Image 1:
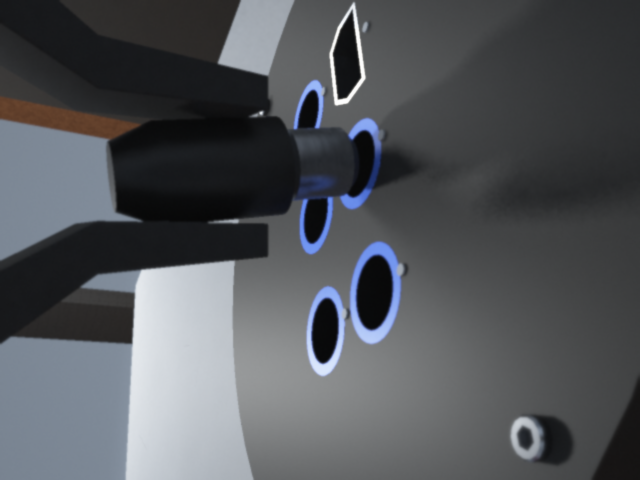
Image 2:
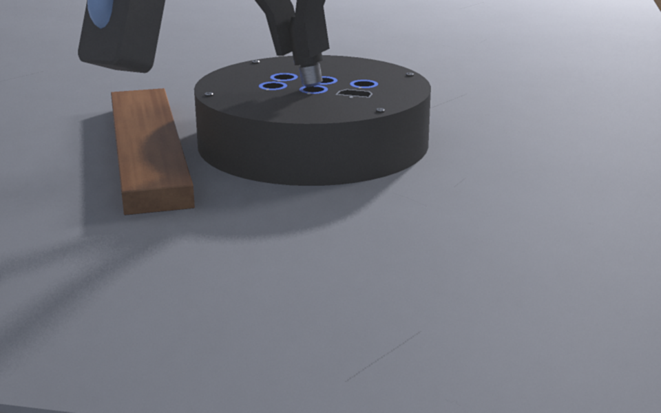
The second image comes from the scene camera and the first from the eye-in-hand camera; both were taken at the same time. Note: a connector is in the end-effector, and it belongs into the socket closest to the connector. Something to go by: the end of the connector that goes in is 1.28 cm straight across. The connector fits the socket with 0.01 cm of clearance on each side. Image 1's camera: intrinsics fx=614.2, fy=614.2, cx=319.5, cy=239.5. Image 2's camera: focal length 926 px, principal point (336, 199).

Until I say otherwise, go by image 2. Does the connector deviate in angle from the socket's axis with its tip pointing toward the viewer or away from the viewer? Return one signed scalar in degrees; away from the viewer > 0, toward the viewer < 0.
-10
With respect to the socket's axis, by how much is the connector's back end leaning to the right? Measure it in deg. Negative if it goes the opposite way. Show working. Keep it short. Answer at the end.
Tip at (312, 85)
10 mm back along its center line: (309, 69)
If it were straight, that would be at (312, 69)
The difference has a component of 2.6 px to the left
At about 1.66 px/mm, that's 2.6 / 1.66 = 1.6 mm
Its back end leans asin(1.6 / 10) = 9° that way, so its tip points to the right
=> -9
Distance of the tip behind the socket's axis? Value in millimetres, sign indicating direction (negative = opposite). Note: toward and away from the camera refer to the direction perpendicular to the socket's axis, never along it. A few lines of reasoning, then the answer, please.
Image 2: tip at (312, 85), socket at (313, 89)
Image 1: tip at (348, 161), socket at (358, 163)
Let g be the gap along the axis, d the offset away from image 2's camera, and s the offset to the right in image 2
s ≈ -0.6 mm
In image 2 it looks 2.3 mm out along the axis: 0.96 g + 0.29 d = 2.3
In image 1 it looks -0.1 mm across the axis (down is positive): 0.83 d - 0.56 s = -0.1
Solving: g = 2.6 mm, d = -0.5 mm
=> -0.5
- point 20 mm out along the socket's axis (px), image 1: (258, 143)
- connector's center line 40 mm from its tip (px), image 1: (125, 176)
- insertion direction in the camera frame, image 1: [0.91, 0.13, 0.40]
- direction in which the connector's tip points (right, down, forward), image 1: [0.92, -0.11, 0.38]
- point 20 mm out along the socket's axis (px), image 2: (313, 57)
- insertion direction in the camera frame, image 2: [0.00, 0.92, 0.40]
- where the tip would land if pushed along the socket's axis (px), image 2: (312, 89)
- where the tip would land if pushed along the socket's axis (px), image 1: (360, 163)
